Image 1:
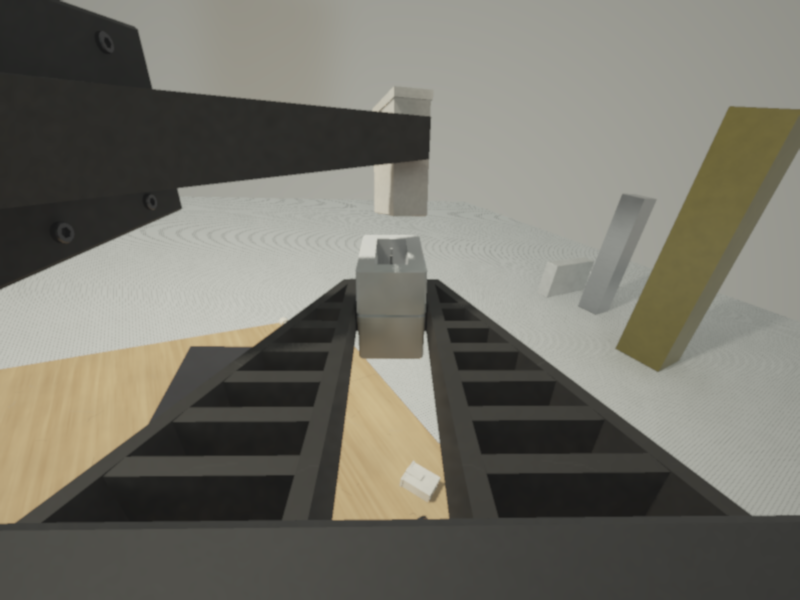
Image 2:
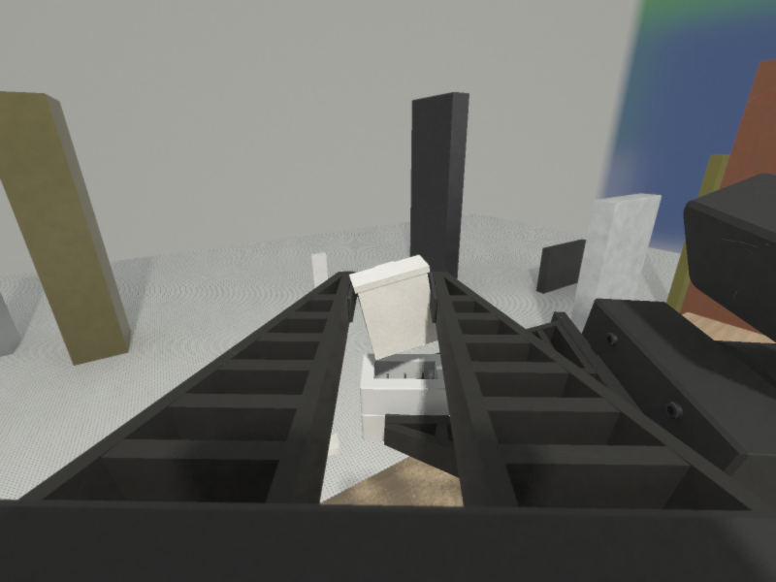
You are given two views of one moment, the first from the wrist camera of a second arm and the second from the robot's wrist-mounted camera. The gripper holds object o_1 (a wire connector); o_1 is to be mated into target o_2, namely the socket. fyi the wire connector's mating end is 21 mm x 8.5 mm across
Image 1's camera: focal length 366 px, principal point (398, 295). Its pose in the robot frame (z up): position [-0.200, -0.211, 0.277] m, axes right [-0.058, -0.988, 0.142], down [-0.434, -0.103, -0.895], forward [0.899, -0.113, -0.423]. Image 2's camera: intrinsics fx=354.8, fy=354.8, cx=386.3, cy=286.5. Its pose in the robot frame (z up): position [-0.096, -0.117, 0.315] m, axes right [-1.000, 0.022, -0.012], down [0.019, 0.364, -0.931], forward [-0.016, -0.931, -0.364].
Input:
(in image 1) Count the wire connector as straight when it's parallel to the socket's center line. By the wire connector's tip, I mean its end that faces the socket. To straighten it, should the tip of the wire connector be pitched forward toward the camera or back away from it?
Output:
The tip should be pitched back away from the camera.
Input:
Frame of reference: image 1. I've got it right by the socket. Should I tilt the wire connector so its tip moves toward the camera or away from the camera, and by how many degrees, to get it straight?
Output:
Tip away from the camera, 11°
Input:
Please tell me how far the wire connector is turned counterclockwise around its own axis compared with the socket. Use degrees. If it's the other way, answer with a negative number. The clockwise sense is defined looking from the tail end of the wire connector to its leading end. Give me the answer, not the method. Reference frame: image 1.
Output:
15
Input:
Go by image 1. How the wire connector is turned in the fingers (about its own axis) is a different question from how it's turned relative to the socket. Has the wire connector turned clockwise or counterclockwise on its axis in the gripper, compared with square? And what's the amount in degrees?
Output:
15° counterclockwise
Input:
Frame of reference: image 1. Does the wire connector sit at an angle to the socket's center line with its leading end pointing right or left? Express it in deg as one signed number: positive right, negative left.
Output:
0
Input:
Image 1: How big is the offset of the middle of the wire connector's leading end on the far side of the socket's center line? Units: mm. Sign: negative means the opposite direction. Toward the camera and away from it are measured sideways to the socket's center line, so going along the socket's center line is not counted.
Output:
0.7
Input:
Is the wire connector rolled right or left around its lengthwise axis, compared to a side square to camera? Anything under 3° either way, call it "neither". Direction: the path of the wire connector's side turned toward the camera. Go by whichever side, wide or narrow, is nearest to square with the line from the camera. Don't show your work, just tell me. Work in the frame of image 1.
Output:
Right
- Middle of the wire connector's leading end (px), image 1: (398, 214)
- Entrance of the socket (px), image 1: (391, 250)
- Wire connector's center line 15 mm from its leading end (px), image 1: (399, 154)
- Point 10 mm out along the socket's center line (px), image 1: (391, 214)
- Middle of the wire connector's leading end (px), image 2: (403, 343)
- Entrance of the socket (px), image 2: (405, 369)
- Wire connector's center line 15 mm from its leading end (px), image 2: (395, 305)
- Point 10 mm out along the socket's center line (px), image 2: (406, 346)
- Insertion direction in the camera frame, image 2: [0.00, 0.88, 0.48]
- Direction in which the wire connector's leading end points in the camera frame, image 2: [0.19, 0.86, 0.47]
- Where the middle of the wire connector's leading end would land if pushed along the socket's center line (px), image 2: (403, 366)
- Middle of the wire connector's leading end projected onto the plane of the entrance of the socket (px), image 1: (398, 249)
